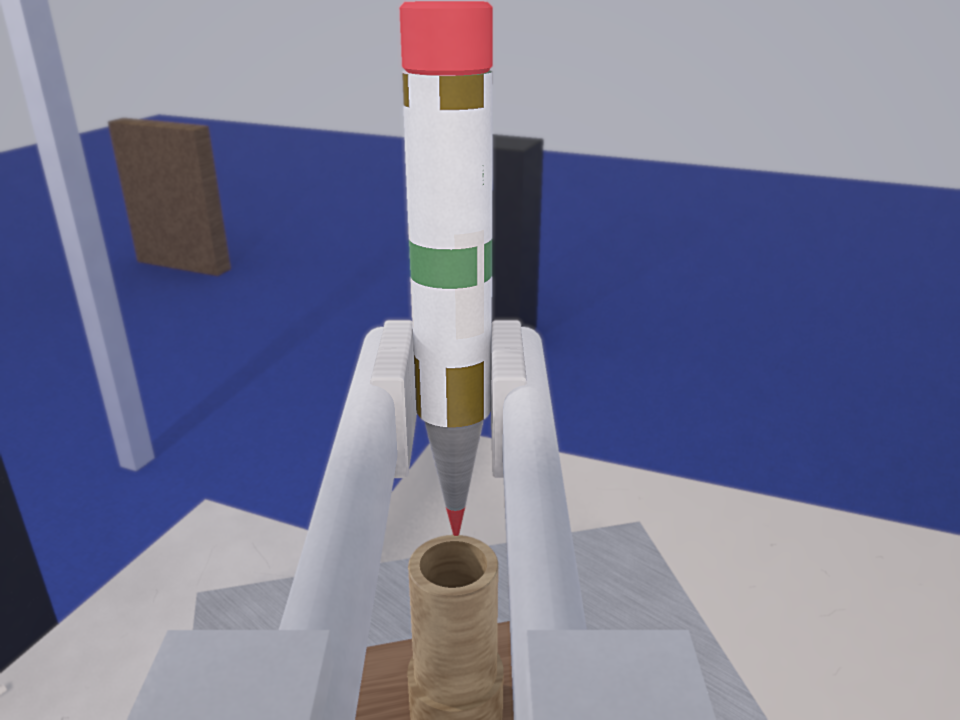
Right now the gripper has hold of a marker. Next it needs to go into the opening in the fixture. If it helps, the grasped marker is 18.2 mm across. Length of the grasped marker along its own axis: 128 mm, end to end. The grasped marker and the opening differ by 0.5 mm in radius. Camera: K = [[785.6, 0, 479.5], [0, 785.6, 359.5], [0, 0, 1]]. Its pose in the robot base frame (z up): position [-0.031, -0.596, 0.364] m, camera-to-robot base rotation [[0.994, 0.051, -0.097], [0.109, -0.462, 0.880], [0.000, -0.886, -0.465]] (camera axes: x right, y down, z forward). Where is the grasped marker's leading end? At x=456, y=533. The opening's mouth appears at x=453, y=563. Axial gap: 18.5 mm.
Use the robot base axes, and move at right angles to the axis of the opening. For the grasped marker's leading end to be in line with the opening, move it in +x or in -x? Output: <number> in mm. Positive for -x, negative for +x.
2.3

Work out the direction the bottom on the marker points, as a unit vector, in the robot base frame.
[0.01, -0.04, -1.00]

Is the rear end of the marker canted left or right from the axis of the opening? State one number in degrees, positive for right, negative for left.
0.0

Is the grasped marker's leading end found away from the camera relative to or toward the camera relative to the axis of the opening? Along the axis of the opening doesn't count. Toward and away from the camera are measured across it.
toward

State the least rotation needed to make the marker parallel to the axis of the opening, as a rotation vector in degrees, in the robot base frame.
[2, 0, 0]

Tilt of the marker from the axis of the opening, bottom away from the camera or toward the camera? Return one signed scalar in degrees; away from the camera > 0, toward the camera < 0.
-2.2

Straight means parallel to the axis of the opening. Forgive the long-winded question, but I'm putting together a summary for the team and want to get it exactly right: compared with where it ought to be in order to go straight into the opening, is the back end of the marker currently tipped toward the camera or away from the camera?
Away

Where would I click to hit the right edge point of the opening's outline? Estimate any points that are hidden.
x=487, y=562

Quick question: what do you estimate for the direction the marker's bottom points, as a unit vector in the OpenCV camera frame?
[0.00, 0.90, 0.43]

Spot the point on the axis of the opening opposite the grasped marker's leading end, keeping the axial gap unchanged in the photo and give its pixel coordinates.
x=452, y=511

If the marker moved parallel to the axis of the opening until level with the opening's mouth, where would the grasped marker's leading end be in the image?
x=457, y=586

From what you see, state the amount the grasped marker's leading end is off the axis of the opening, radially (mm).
9.2
